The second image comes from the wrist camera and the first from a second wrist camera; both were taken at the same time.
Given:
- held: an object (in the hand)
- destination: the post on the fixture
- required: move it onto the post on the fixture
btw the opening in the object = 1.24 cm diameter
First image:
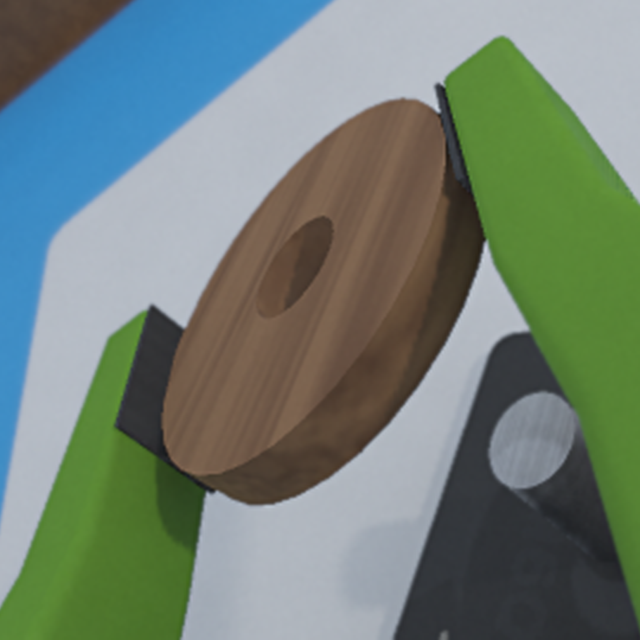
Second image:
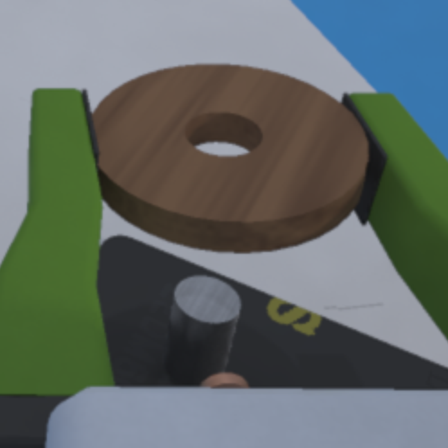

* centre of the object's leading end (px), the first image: [339, 297]
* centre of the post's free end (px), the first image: [530, 438]
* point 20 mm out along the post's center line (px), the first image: [422, 342]
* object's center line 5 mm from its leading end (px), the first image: [303, 272]
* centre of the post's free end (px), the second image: [207, 298]
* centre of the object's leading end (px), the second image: [220, 164]
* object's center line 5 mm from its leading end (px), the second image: [222, 139]
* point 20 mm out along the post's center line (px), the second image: [225, 215]
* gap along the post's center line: 30.9 mm
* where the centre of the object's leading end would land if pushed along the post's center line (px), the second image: [193, 298]
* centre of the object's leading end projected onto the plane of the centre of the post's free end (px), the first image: [513, 449]
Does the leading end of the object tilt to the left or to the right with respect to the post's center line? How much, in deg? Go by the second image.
5 degrees right
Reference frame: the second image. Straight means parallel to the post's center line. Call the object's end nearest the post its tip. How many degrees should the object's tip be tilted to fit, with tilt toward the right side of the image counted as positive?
-5°
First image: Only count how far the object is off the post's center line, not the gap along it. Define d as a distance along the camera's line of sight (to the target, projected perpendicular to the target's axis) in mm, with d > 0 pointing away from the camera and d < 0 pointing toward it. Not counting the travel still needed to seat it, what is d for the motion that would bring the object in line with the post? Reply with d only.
-1.2
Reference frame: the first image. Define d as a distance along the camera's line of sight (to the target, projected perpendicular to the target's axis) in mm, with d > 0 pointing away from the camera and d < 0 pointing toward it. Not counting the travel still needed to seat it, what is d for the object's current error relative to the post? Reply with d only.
1.2
